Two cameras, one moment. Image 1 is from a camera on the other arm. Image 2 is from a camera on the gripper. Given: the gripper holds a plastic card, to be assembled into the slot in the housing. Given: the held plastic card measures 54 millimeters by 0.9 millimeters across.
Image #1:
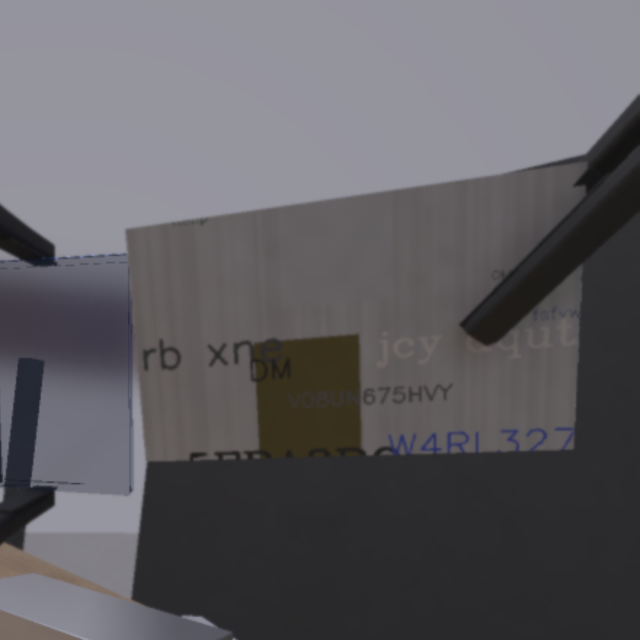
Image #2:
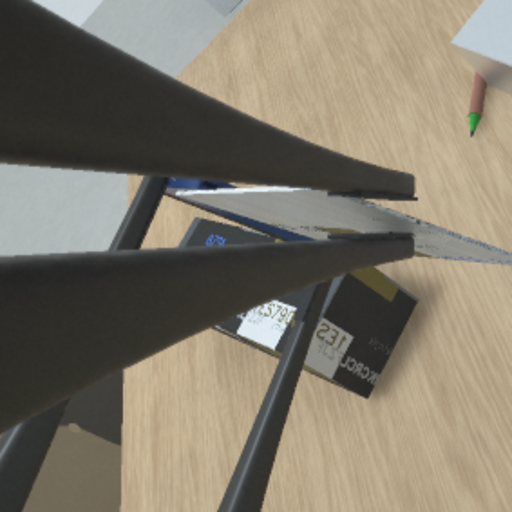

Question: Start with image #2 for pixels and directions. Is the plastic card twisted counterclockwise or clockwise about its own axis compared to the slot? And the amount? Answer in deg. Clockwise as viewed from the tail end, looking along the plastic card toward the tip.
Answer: counterclockwise, 3°

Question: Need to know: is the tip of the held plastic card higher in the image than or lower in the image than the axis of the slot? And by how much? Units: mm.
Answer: lower, 2.1 mm

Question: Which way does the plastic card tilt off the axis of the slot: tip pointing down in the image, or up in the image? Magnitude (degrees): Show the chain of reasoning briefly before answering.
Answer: Tip at x=268, y=222
50 mm back along its center line: x=353, y=226
If it were straight, that would be at x=365, y=232
The difference has a component of 5.3 px up in the image
At about 4.34 px/mm, that's 5.3 / 4.34 = 1.2 mm
Its tail end leans asin(1.2 / 50) = 1° that way, so its tip points down in the image
Answer: down, 1°

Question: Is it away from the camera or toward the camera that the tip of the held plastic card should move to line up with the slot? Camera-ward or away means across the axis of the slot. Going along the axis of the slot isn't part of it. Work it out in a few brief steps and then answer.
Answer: Image #2: tip at x=268, y=222, slot at x=289, y=217
Image #1: tip at x=135, y=349, slot at x=130, y=377
Let g be the gap along the axis, d the offset away from image #2's camera, and s the offset downward in image #2
s ≈ 2.1 mm
In image #2 it looks -5.9 mm out along the axis: 0.47 g + 0.88 d - 0.01 s = -5.9
In image #1 it looks 1.1 mm out along the axis: 0.98 g + 0.07 d - 0.2 s = 1.1
Solving: g = 2.1 mm, d = -7.8 mm
Answer: away

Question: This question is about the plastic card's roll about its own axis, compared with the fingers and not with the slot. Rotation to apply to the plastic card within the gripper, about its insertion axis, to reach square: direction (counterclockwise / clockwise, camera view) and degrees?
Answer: counterclockwise, 16°

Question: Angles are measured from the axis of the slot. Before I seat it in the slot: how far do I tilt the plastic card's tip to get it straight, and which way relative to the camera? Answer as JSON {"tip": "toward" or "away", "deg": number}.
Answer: {"tip": "toward", "deg": 4}
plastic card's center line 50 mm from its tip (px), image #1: x=371, y=329
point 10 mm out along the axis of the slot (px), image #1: x=172, y=377
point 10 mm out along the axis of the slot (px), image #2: x=306, y=218
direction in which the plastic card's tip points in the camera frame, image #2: [-0.54, -0.10, 0.83]
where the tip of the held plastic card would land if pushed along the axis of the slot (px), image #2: x=264, y=222
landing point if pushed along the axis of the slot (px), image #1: x=126, y=349
